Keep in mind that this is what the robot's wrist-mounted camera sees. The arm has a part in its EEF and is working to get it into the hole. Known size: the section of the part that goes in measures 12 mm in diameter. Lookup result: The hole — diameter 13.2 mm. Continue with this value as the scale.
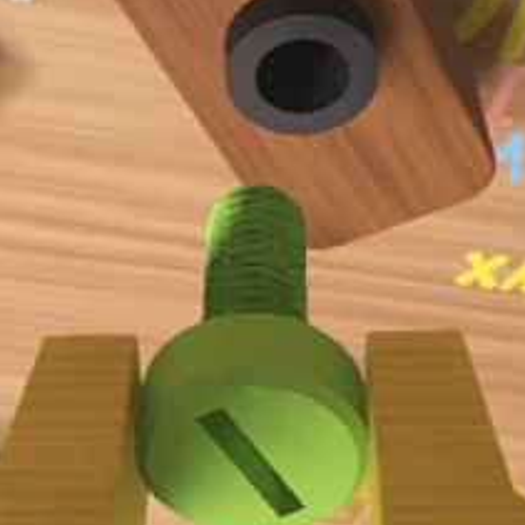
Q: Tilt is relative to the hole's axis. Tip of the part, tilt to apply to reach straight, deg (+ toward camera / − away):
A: 8°

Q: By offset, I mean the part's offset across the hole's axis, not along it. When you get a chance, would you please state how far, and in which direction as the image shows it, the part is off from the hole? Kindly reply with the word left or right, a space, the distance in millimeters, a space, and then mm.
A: left 7.1 mm

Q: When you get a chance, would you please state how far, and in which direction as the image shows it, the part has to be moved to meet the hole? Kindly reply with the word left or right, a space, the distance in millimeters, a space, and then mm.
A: right 7.1 mm

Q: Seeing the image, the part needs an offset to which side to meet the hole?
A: The right

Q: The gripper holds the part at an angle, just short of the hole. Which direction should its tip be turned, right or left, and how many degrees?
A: Left, 2 degrees

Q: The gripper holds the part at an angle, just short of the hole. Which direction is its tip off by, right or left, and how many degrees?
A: Right, 2 degrees

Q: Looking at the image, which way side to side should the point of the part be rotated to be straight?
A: Left

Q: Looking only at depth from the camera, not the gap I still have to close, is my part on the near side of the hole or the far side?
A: It's on the far side.

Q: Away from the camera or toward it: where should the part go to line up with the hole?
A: Toward it

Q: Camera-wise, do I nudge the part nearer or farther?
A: nearer
